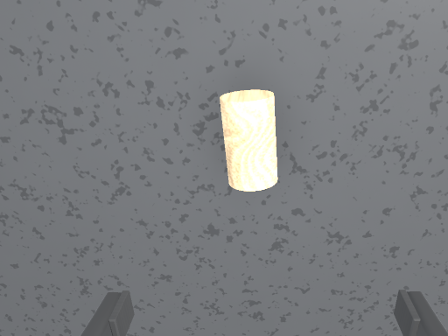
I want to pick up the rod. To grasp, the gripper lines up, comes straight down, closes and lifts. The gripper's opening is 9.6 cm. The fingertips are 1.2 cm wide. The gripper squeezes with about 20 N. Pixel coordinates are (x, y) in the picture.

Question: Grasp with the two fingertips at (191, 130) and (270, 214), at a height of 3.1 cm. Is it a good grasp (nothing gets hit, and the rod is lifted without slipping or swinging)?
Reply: No
